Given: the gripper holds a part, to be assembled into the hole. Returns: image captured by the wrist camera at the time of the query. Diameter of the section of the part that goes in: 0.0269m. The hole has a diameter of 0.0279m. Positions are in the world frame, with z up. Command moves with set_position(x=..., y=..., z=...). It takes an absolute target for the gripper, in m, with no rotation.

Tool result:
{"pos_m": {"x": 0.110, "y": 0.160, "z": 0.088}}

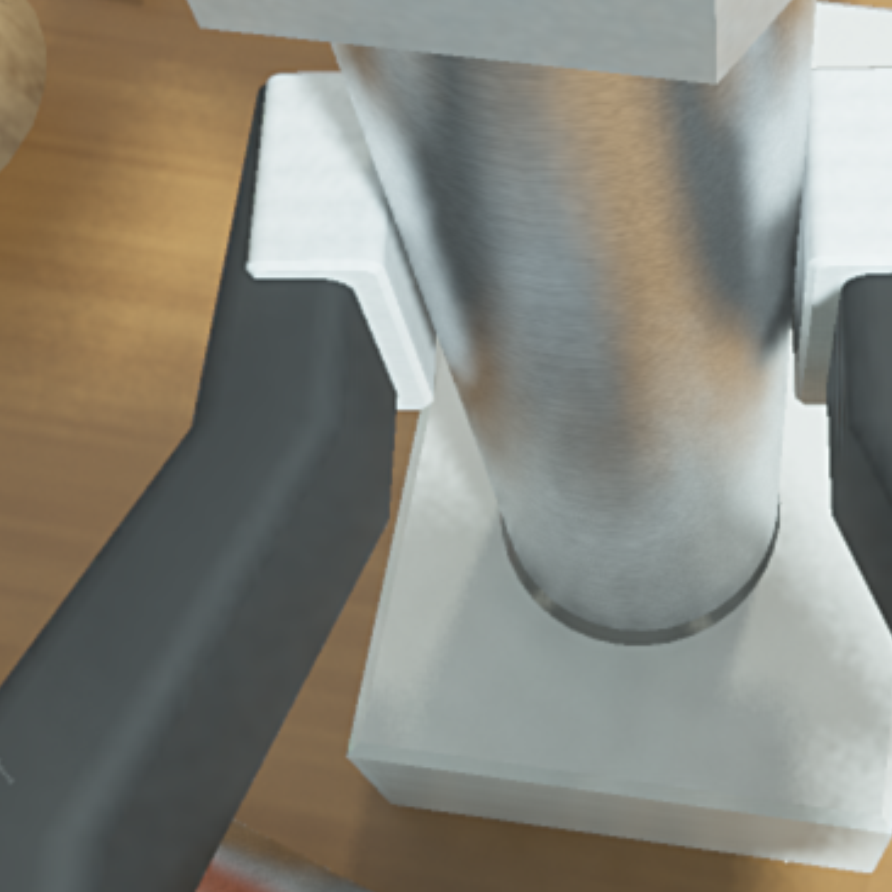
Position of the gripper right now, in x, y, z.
{"x": 0.110, "y": 0.160, "z": 0.088}
